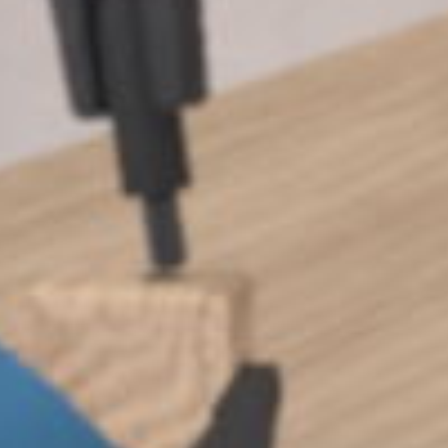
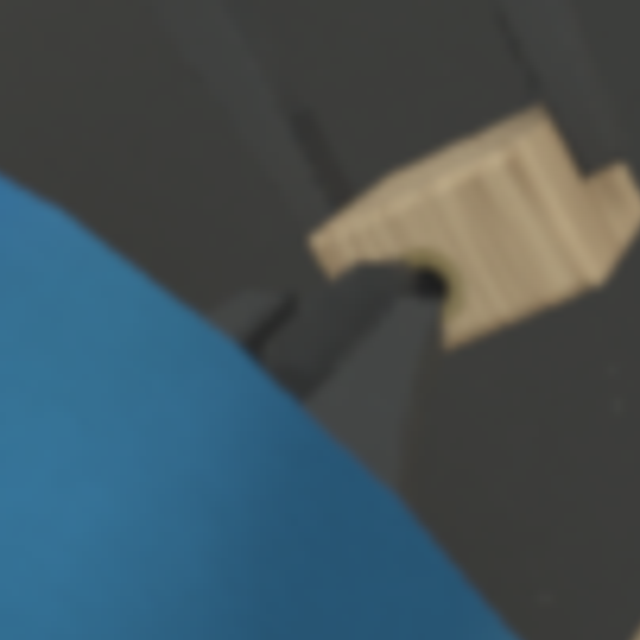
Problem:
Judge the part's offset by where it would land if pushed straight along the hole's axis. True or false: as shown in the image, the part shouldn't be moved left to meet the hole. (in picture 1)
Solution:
False
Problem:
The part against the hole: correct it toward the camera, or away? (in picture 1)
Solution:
away
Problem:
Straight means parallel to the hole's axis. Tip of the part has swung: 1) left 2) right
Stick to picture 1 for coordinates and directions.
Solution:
2
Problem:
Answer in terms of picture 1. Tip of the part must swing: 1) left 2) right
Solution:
1
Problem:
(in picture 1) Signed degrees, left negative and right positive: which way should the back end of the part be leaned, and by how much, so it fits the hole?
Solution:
+8°
